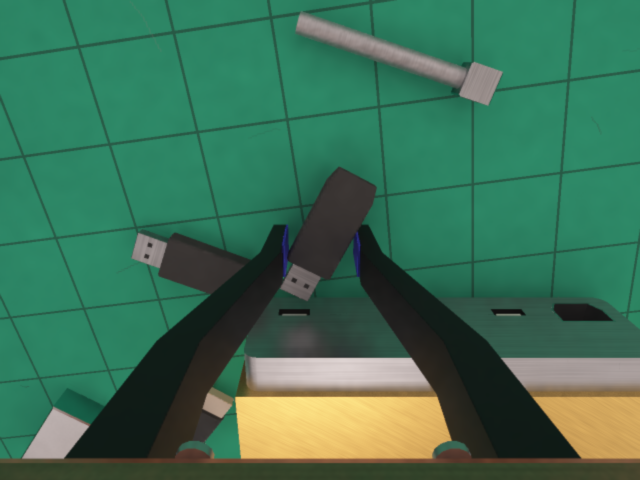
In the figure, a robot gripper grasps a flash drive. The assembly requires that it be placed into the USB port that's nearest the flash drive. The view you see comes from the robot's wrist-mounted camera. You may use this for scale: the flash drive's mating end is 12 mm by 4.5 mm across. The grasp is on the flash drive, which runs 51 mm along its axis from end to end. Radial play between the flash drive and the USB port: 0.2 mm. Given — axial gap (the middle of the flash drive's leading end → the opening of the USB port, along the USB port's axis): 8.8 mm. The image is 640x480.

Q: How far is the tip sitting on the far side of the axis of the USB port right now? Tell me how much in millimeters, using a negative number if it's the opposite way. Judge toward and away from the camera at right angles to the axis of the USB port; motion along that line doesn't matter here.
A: 0.0

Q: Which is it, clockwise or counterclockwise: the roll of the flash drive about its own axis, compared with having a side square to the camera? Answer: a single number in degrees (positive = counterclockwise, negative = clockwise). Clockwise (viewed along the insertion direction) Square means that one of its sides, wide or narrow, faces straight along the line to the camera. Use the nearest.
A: 10

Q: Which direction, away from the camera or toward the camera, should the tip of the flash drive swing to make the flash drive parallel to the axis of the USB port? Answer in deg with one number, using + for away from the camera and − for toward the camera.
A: 3

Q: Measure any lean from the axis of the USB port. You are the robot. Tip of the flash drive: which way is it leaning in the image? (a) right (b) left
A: b

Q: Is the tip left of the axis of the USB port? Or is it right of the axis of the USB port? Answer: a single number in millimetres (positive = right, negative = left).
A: 0.0

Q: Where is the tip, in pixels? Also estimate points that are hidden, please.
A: [293, 292]

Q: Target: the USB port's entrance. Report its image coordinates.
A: [294, 312]

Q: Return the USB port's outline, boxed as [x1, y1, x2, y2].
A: [278, 308, 310, 315]

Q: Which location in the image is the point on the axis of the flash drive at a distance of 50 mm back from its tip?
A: [356, 179]

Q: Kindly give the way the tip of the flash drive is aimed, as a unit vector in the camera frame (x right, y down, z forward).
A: [-0.46, 0.85, 0.26]

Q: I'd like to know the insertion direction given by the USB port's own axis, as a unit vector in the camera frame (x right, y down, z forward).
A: [0.00, 0.92, 0.38]

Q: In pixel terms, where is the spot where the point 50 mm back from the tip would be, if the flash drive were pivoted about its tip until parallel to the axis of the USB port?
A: [290, 166]

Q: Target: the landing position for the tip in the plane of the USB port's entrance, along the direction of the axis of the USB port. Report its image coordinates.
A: [294, 312]

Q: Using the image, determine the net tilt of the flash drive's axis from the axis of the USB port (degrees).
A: 28°
